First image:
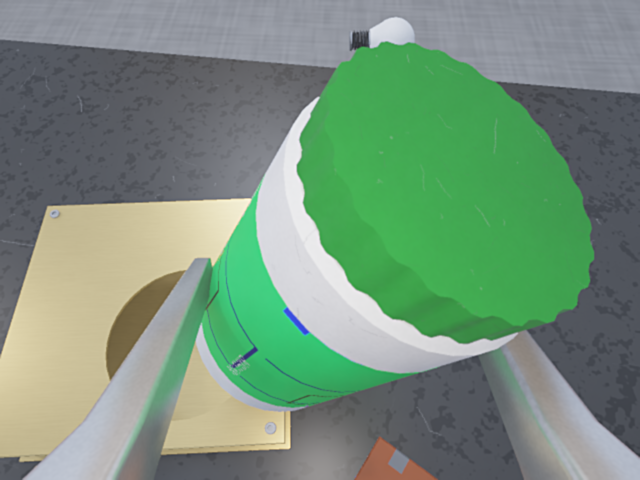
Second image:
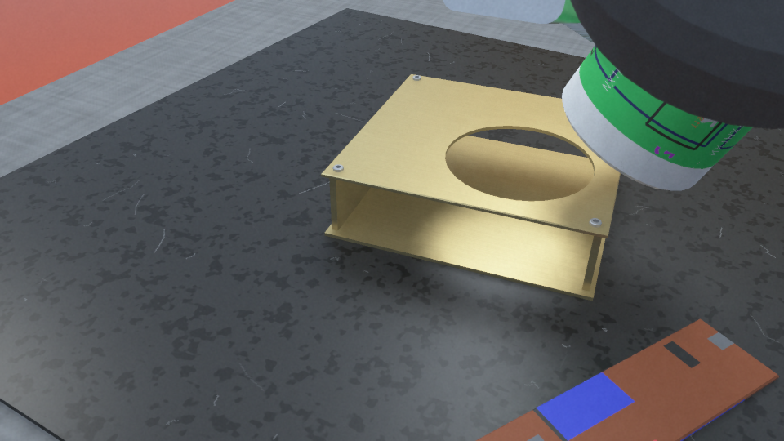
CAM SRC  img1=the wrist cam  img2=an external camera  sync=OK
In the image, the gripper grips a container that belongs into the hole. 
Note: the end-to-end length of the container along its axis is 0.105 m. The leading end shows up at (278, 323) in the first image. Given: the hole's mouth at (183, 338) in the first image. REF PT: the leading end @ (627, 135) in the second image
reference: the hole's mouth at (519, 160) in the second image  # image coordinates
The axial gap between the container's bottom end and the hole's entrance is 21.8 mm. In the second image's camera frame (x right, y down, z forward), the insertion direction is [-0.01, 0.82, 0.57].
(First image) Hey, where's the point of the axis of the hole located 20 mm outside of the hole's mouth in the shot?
(169, 323)
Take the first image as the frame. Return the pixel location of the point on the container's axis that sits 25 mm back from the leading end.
(303, 302)
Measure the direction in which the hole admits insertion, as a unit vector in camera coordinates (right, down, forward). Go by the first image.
[0.00, 0.48, 0.88]
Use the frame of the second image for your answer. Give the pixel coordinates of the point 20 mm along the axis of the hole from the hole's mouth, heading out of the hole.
(524, 118)
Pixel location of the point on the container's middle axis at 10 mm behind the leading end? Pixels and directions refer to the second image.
(643, 116)
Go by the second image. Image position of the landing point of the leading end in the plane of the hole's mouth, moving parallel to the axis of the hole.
(616, 181)
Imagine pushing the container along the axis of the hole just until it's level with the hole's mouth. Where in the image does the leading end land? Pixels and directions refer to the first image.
(282, 339)
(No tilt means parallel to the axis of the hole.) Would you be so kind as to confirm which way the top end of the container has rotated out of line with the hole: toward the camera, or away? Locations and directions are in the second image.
Toward
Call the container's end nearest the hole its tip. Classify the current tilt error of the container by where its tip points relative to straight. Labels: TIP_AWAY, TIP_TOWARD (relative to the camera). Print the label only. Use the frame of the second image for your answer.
TIP_AWAY
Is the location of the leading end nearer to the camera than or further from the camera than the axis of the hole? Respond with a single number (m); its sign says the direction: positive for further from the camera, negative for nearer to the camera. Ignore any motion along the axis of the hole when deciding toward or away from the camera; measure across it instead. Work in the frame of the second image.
-0.0049
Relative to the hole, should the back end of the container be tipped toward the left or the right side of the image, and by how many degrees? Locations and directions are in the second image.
Toward the left side, 24 degrees
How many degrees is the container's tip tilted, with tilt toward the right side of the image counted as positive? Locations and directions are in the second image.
-24°
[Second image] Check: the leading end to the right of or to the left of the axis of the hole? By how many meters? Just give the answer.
right, 0.0416 m
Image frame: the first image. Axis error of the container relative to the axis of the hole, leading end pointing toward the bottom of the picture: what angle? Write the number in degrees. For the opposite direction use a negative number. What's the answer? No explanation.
0
